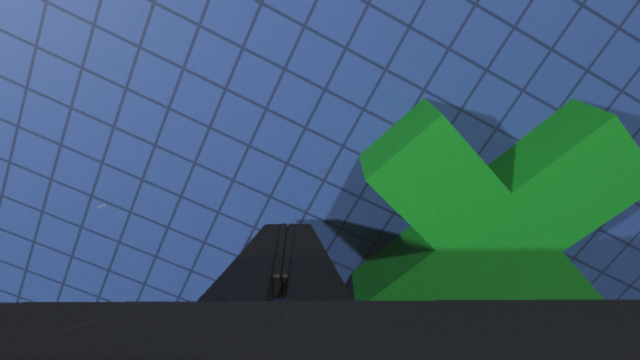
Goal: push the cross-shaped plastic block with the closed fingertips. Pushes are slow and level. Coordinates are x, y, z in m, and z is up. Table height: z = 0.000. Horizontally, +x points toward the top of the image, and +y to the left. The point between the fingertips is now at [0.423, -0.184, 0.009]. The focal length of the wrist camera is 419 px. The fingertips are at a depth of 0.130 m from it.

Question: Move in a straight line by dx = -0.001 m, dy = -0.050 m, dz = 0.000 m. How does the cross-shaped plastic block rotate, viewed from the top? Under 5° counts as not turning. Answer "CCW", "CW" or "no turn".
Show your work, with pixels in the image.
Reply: The push goes from [288, 233] to [448, 235].
In the image, it goes mostly right.
The center of mass is at [486, 233].
The push's line passes through the center of mass.
Pushing right, through the center of mass, slides it with almost no turn.
Answer: no turn

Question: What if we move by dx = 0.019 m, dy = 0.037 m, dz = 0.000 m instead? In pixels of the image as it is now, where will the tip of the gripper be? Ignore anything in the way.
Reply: [160, 177]
